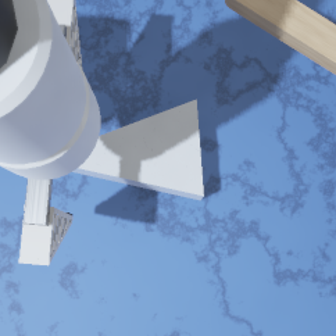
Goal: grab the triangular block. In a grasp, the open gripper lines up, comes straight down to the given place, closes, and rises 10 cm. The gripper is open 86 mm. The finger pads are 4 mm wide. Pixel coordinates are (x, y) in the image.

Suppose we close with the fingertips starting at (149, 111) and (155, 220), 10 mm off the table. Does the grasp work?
Yes
